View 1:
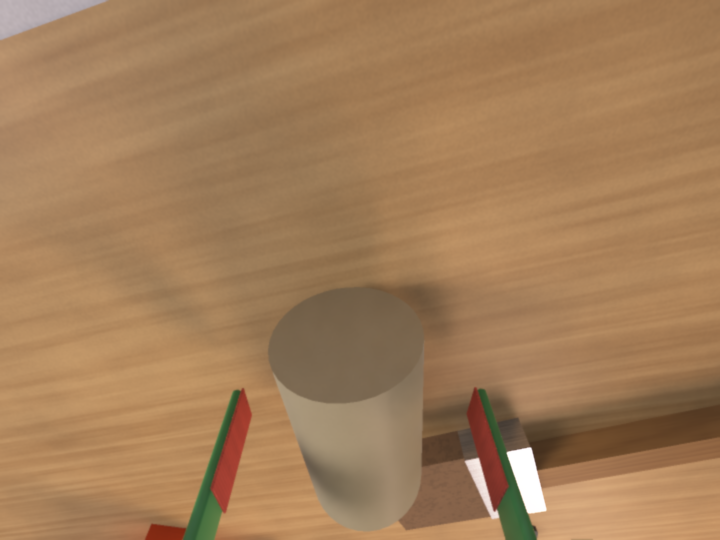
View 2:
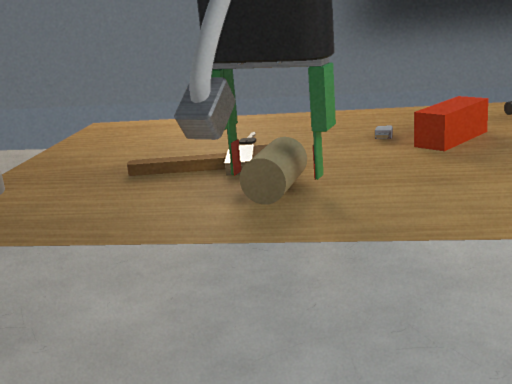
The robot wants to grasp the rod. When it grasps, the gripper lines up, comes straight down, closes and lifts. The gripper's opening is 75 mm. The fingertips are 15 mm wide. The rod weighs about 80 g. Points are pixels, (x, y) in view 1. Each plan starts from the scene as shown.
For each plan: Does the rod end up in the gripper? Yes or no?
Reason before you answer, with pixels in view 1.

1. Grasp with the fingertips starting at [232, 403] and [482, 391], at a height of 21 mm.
Way in: clear.
The fingers overlap it by 19 mm from their tips.
Width at the pads: 39 mm
Once gripped, the pads press on it about 5° from head-on.
Weight: about 80 g
Center of mass: [358, 413], 10 mm horizontally from the middle of where it's gripped
The pads can hold that.
Answer: Yes

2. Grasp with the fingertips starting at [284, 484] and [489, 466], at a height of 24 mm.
Way in: clear.
The fingers overlap it by 17 mm from their tips.
Width at the pads: 39 mm
Once gripped, the pads press on it about 10° from head-on.
Weight: about 80 g
Center of mass: [358, 413], 33 mm horizontally from the middle of where it's gripped
The pads can hold that.
Answer: Yes
